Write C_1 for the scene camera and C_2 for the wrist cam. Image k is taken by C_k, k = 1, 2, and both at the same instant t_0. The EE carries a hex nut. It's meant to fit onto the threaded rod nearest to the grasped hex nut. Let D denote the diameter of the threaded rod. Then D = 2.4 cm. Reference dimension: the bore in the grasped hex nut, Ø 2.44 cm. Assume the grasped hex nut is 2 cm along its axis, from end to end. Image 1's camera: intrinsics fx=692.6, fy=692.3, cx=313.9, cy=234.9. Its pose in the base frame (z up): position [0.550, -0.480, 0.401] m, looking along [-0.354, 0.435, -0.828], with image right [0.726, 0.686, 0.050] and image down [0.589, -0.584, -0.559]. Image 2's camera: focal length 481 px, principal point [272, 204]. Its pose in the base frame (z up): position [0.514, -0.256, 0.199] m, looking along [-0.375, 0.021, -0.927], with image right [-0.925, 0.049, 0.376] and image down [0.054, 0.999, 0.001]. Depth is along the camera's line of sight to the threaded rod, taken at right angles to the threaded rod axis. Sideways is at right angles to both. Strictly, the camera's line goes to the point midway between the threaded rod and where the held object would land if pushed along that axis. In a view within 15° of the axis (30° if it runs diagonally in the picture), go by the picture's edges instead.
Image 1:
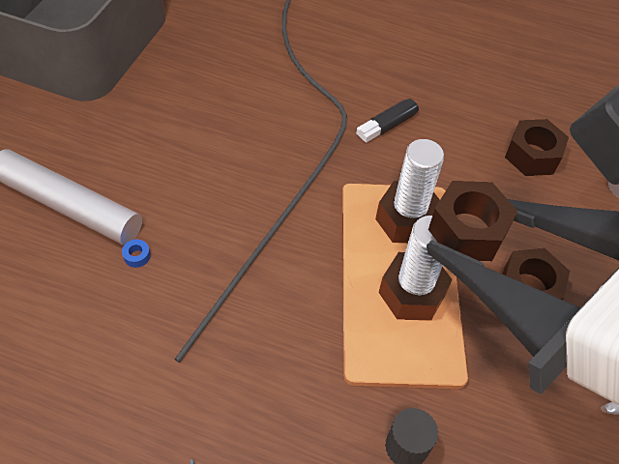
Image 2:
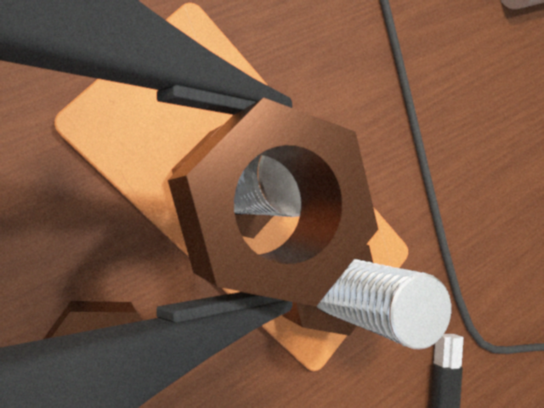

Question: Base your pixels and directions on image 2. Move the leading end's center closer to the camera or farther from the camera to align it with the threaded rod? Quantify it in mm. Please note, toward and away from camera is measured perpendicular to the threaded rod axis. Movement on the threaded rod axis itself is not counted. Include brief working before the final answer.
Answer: Image 2: leading end at [255, 204], threaded rod at [298, 174]
Image 1: leading end at [467, 231], threaded rod at [433, 231]
Let g be the gap along the axis, d the offset away from image 2's camera, and s the offset downward in image 2
s ≈ 7.0 mm
In image 2 it looks -11.3 mm out along the axis: 0.43 g + 0.9 d - 0.06 s = -11.3
In image 1 it looks 5.8 mm out along the axis: 0.59 g + 0.29 d + 0.75 s = 5.8
Solving: g = 9.0 mm, d = -16.4 mm
=> 16.4 mm farther
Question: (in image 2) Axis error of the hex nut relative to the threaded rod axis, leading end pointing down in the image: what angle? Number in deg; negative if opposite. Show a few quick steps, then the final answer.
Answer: Leading end at [255, 204]
20 mm back along its center line: [289, 204]
If it were straight, that would be at [289, 204]
The difference has a component of 0.0 px up in the image
At about 4.86 px/mm, that's 0.0 / 4.86 = 0.0 mm
Its rear end leans asin(0.0 / 20) = 0° that way
=> 0
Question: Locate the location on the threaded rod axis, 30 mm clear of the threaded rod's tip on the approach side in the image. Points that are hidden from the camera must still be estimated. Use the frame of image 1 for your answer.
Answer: [444, 199]
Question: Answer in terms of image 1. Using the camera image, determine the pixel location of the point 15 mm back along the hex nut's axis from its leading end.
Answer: [474, 215]
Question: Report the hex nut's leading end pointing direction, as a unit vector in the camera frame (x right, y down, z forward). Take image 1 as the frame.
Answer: [-0.04, 0.56, 0.83]
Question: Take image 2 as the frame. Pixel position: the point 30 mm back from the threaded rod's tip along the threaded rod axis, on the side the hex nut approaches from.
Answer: [357, 166]
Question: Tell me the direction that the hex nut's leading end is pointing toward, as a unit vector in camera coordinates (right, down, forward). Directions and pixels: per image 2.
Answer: [-0.38, 0.00, 0.92]
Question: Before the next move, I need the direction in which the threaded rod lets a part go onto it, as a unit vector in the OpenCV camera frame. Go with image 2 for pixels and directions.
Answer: [-0.38, 0.00, 0.93]
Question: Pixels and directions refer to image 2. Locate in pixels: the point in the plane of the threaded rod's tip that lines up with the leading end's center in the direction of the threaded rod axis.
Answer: [244, 204]
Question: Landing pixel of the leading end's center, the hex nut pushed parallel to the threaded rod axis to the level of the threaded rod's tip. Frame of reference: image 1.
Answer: [464, 240]
